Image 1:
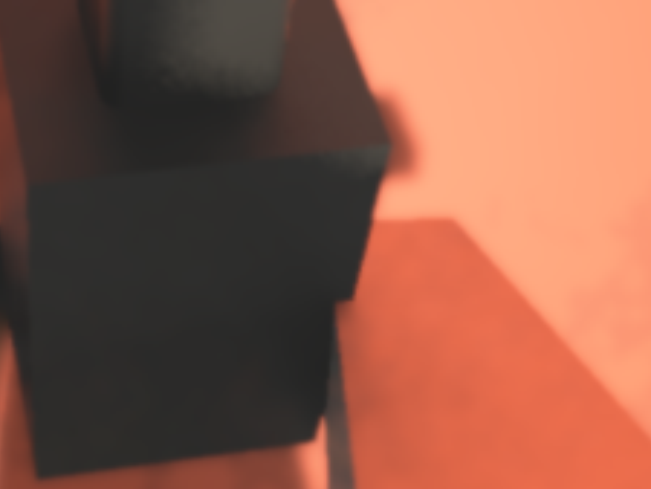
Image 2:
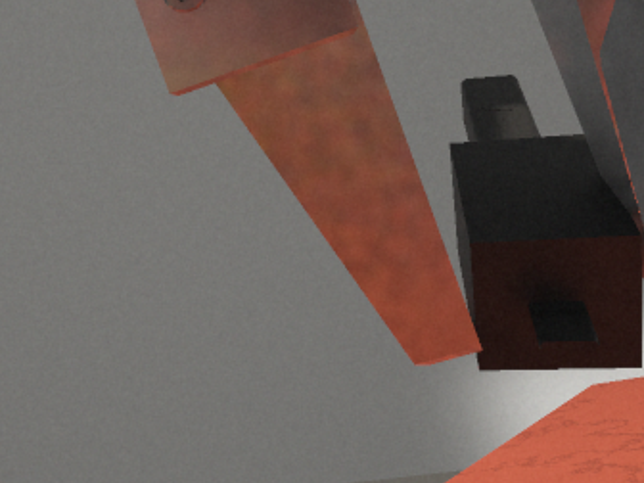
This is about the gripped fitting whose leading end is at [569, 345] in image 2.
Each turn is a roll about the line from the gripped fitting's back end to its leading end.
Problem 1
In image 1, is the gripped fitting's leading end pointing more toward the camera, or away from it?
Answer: Away
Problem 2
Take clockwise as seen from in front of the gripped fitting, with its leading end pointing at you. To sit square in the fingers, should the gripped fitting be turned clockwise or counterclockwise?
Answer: Counterclockwise
